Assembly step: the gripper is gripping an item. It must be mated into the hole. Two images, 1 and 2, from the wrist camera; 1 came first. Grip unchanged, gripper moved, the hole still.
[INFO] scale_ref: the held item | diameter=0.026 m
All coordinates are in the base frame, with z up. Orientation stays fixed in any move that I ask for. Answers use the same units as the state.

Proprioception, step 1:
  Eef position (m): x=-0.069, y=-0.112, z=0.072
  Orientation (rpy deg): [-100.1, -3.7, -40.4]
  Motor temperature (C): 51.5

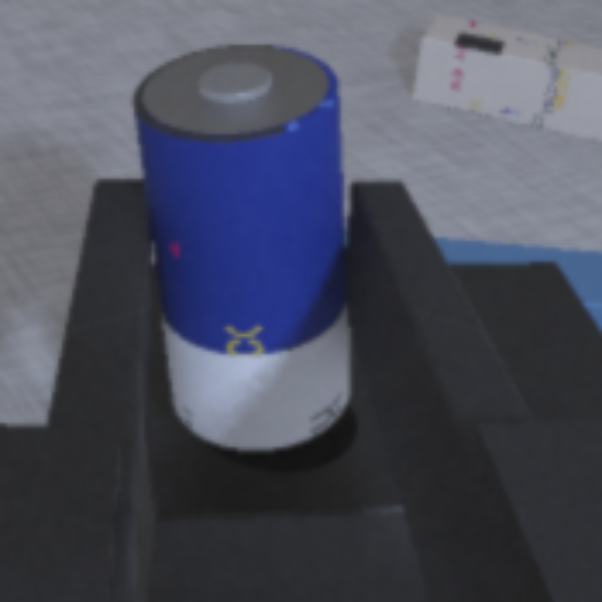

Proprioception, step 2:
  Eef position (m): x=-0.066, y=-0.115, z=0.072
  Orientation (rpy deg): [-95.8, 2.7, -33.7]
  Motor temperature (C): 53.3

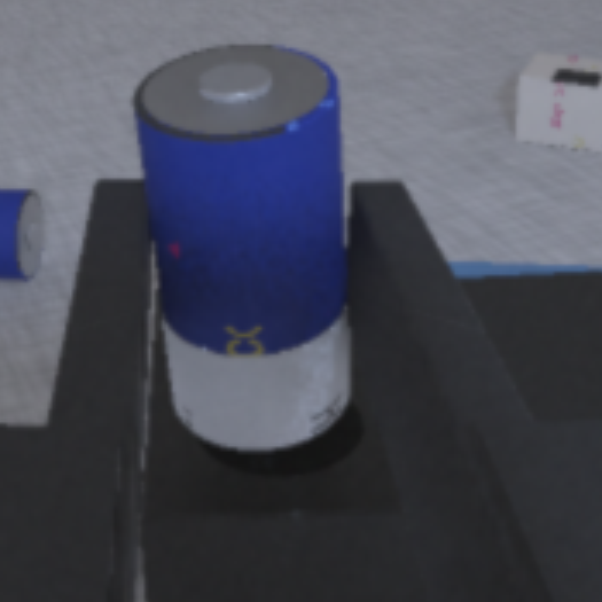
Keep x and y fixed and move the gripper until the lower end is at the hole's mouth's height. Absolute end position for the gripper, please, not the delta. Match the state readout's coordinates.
x=-0.066, y=-0.115, z=0.061
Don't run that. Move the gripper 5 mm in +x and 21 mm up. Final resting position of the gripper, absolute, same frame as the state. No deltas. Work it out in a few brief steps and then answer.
Now at x=-0.066, y=-0.115, z=0.072
Move by x=0.005, y=0.000, z=0.021
x: -0.066 + 0.005 = -0.061
y: -0.115 + 0.000 = -0.115
z: 0.072 + 0.021 = 0.093
Answer: x=-0.061, y=-0.115, z=0.093
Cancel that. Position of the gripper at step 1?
x=-0.069, y=-0.112, z=0.072
